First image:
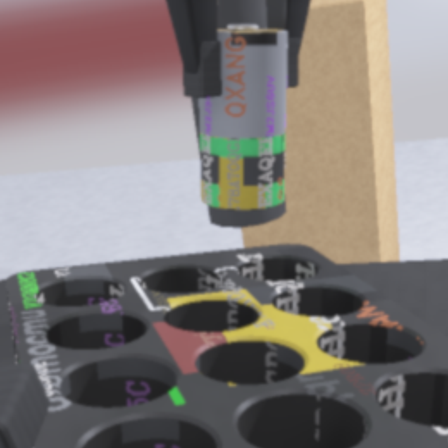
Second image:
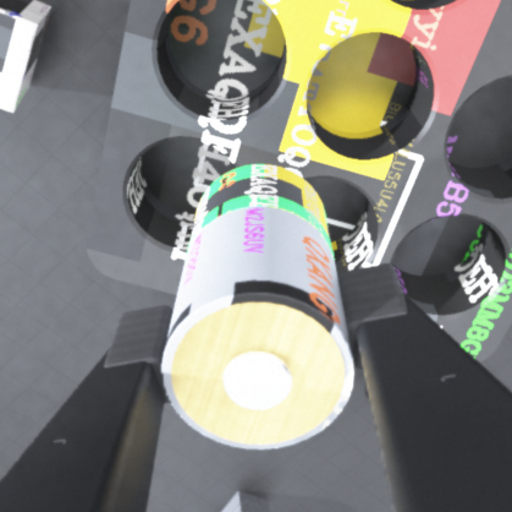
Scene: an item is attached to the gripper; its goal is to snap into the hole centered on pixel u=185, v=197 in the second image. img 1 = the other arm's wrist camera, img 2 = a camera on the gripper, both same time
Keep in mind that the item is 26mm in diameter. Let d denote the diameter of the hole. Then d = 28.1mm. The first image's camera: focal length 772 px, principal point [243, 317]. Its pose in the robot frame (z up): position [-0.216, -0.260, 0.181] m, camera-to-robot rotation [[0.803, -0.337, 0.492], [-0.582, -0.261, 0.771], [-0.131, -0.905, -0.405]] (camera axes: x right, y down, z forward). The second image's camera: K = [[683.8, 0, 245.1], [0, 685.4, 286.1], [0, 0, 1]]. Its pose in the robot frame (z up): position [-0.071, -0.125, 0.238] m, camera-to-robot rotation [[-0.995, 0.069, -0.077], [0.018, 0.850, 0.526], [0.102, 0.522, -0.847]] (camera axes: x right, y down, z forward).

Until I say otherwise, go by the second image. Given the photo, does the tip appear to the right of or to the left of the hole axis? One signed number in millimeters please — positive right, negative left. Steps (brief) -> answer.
Tip at [260, 226], hole at [185, 197]
Gap along the axis ≈ 26.9 mm
Pushed straight in, it lands at [261, 178]
Its miss has a component of 72.0 px right
Scale that way ≈ 4.26 px/mm
Offset = 72.0 / 4.26 = 16.9 mm
Answer: 16.9

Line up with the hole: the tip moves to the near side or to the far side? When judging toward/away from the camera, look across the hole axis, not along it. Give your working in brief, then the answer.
The second image: tip at [260, 226], hole at [185, 197]
The first image: tip at [242, 200], hole at [277, 267]
Let g be the gap along the axis, d the offset away from the second image's camera, and s the offset to the right in the second image
s ≈ 16.9 mm
In the second image it looks 1.5 mm out along the axis: 0.39 g + 0.91 d - 0.12 s = 1.5
In the first image it looks 21.0 mm out along the axis: 0.95 g + 0.27 d - 0.15 s = 21.0
Solving: g = 27.0 mm, d = -7.7 mm
Answer: Far side

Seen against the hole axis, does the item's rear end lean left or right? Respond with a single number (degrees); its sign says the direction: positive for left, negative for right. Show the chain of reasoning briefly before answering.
Tip at [260, 226]
50 mm back along its center line: [257, 378]
If it were straight, that would be at [258, 381]
The difference has a component of 2.0 px left
At about 7.38 px/mm, that's 2.0 / 7.38 = 0.3 mm
Its rear end leans asin(0.3 / 50) = 0° that way
Answer: 0
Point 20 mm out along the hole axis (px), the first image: [278, 210]
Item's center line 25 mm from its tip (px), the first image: [242, 118]
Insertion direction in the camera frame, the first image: [0.01, 0.93, 0.37]
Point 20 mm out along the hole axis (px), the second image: [176, 234]
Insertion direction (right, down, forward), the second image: [0.02, -0.49, 0.87]
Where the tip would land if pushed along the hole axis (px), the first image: [243, 281]

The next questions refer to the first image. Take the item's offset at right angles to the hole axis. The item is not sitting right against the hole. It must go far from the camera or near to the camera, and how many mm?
Far from the camera, by 14.6 mm.

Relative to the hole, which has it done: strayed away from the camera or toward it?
toward
